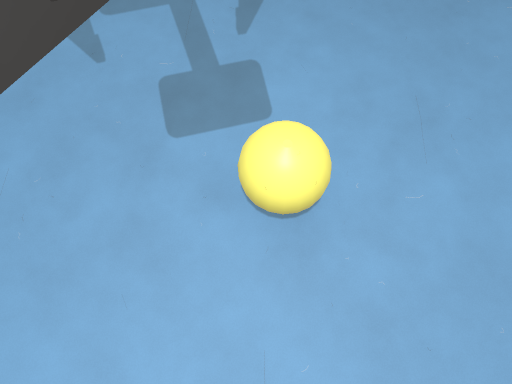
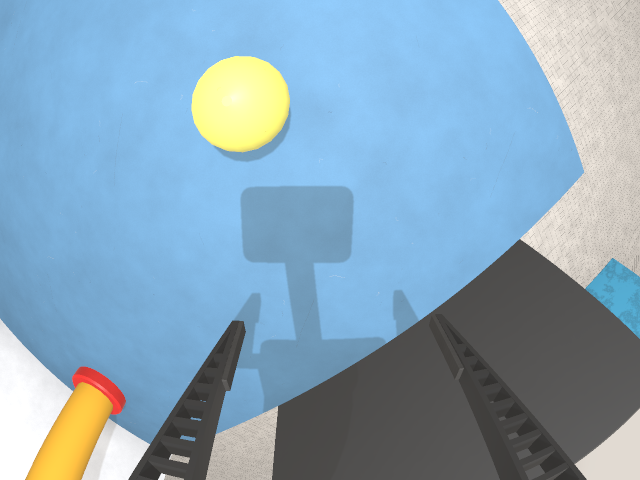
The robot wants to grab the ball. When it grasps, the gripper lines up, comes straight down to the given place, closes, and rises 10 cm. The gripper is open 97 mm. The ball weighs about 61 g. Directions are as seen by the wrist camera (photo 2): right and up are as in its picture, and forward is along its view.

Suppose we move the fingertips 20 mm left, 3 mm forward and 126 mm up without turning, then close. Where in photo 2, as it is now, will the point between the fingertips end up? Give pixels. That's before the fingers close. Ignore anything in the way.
(301, 90)

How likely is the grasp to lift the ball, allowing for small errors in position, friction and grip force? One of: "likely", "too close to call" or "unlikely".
unlikely
